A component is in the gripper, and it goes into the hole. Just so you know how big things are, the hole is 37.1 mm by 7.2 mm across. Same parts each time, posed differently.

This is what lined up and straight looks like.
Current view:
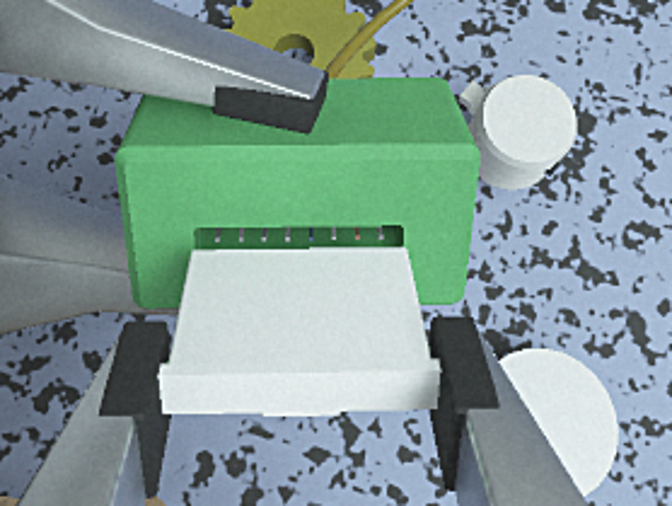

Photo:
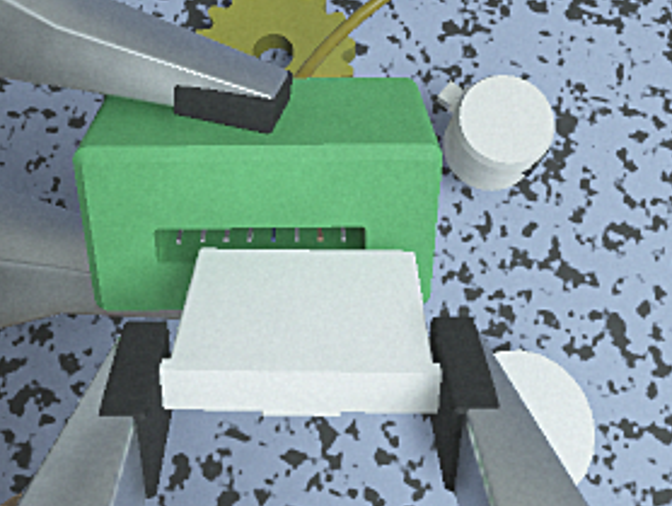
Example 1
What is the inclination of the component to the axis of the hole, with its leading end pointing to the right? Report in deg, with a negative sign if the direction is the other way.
3
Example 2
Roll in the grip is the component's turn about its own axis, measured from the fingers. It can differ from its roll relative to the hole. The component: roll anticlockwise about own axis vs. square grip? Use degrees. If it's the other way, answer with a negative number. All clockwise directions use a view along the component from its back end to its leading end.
0
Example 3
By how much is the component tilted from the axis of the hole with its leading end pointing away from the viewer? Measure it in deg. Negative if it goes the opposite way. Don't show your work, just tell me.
1
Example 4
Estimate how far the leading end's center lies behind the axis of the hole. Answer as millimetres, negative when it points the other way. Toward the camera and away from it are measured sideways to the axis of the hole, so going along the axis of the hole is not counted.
0.5

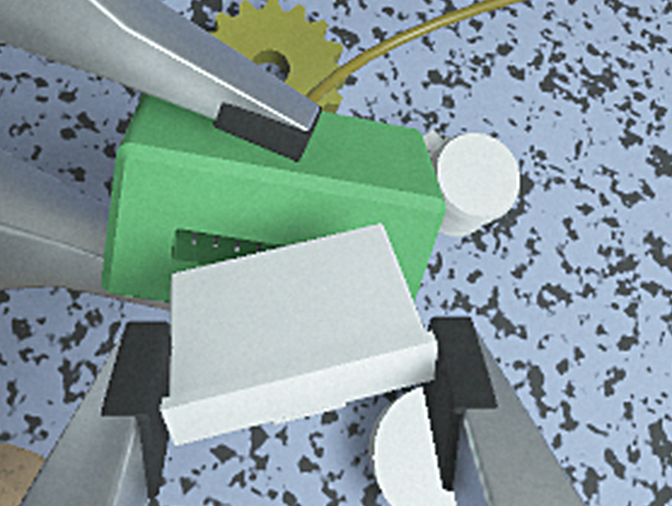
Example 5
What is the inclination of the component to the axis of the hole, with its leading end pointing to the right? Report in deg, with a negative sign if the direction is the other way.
-8
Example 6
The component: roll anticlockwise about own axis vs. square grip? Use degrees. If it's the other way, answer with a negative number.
10
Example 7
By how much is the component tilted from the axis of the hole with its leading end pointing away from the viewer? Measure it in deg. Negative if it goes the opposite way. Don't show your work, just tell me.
-1
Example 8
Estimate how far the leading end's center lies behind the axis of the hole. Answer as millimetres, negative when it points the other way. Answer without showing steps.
-9.9

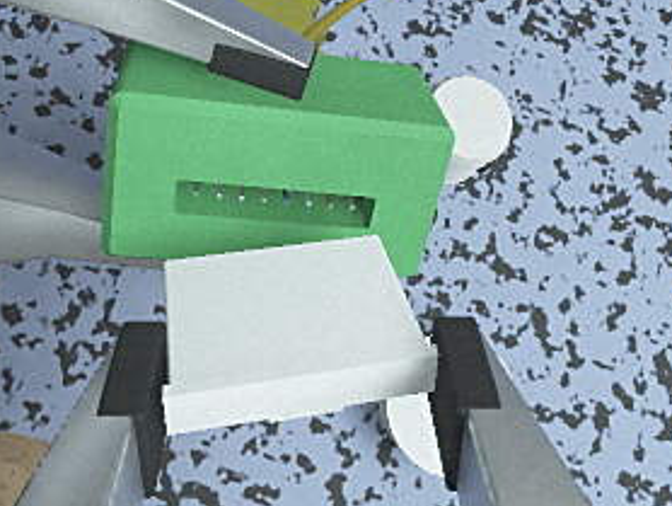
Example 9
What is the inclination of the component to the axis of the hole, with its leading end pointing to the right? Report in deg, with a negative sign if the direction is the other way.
-6
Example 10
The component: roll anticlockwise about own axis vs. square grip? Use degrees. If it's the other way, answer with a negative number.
0
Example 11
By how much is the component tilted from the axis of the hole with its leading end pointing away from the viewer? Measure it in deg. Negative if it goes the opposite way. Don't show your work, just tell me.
-1
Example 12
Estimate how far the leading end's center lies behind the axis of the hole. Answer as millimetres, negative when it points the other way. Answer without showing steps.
2.2

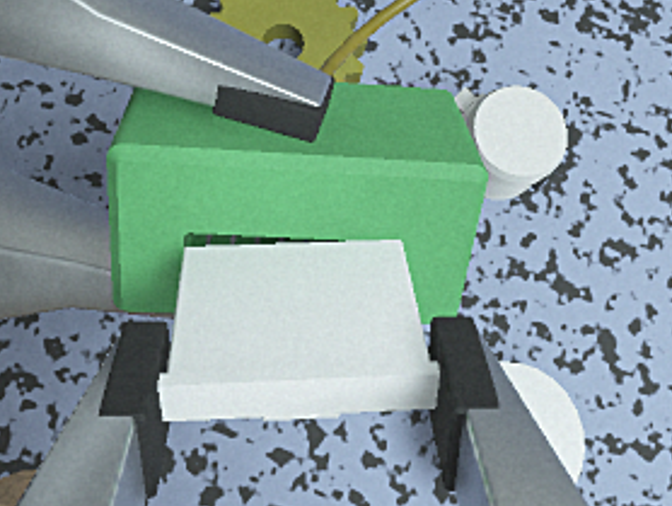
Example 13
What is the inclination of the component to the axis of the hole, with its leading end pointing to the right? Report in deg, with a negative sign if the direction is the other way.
-1
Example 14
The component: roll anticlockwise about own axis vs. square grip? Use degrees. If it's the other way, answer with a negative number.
0
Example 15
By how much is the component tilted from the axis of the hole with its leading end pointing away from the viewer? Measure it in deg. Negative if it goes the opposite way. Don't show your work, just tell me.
-3
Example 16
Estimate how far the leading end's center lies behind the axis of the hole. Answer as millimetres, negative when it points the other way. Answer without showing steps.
-0.1

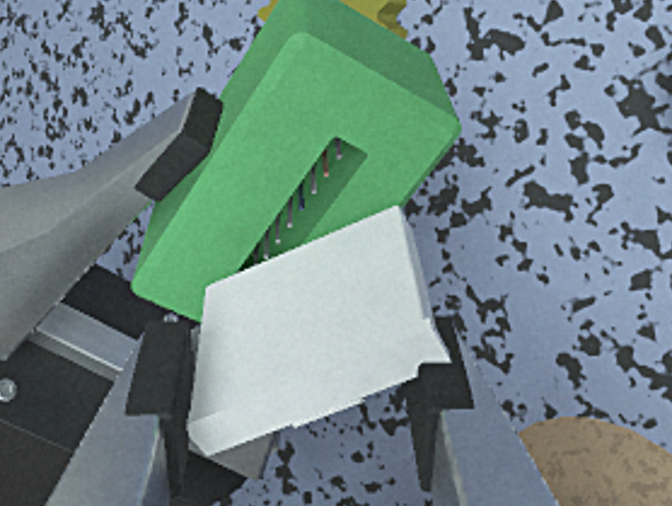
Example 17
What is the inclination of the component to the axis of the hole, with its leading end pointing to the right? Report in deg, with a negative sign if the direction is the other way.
0
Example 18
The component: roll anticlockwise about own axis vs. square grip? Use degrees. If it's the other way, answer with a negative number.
27
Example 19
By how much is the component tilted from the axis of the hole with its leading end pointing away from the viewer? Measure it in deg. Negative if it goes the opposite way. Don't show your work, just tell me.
-2
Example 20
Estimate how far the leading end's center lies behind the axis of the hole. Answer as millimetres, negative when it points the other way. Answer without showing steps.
1.5
